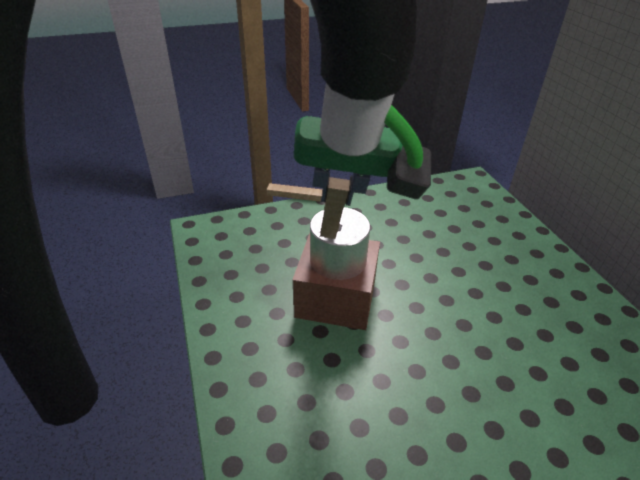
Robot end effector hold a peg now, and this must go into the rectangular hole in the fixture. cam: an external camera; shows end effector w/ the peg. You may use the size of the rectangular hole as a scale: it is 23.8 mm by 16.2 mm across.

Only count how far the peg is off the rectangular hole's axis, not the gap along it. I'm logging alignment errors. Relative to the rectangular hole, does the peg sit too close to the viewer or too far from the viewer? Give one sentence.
It sits too close to the viewer.
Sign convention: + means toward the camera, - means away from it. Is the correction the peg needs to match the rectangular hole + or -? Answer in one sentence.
The correction is -.
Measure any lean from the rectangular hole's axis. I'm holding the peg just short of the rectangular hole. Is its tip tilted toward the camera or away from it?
Away from the camera.
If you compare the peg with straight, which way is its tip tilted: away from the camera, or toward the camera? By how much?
Away from the camera, 21 degrees
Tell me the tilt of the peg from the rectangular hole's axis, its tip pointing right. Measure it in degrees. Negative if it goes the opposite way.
-5
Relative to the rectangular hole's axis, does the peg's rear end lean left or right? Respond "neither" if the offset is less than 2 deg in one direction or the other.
right
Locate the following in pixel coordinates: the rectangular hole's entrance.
(333, 226)
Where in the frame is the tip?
(328, 233)
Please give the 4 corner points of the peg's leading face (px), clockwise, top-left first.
(320, 227), (337, 229), (336, 239), (319, 237)
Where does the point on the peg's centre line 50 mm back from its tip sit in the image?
(333, 211)
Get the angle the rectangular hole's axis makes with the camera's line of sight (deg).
52 deg
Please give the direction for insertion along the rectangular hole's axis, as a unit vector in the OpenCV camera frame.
[-0.01, 0.77, 0.64]
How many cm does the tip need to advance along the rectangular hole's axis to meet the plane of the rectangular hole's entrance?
0.65 cm
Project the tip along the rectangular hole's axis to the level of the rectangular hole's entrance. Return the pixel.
(328, 237)
